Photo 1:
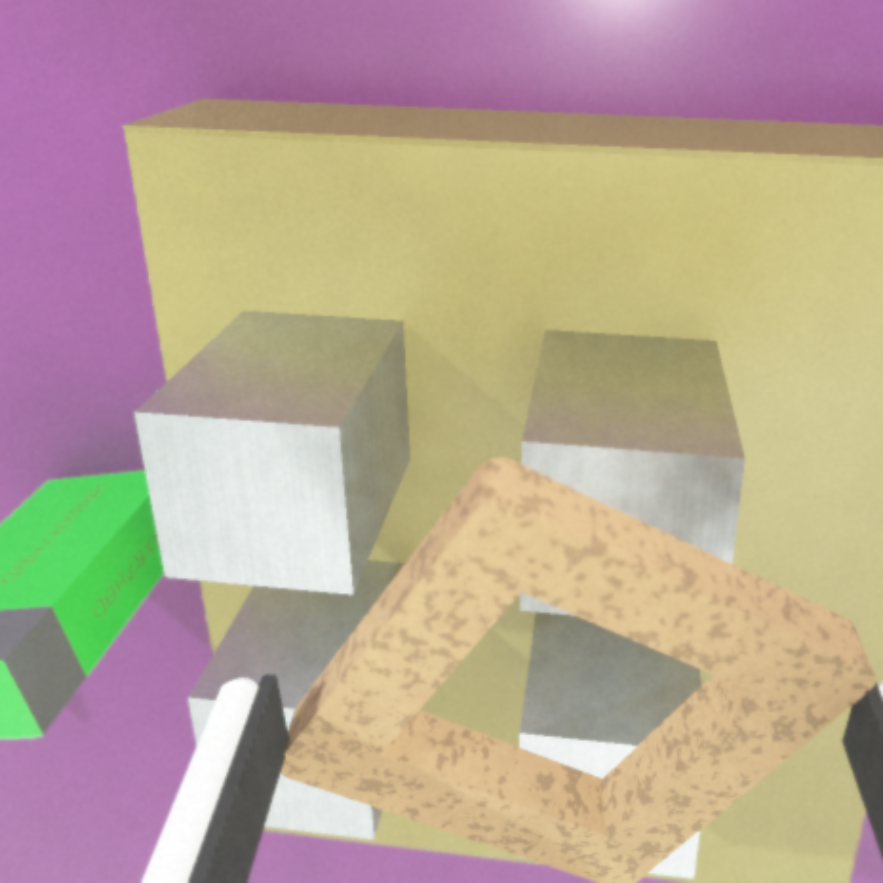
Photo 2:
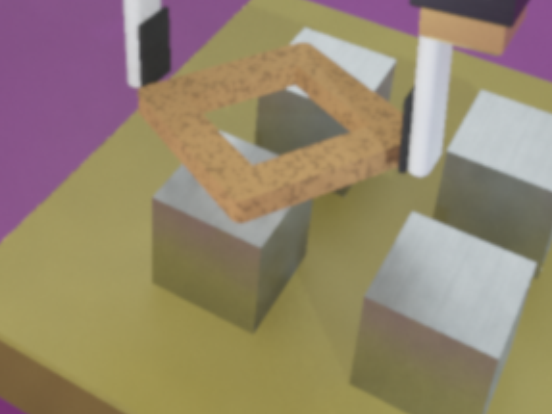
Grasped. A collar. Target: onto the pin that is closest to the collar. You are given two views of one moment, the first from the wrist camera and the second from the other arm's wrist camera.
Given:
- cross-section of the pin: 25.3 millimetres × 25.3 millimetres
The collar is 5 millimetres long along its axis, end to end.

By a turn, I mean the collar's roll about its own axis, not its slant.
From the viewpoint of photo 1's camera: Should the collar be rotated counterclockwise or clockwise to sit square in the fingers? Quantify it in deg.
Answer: 31 degrees counterclockwise

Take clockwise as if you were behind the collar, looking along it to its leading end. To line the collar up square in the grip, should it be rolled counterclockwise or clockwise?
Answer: counterclockwise

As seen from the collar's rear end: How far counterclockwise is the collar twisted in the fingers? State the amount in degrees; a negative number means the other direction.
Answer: -31
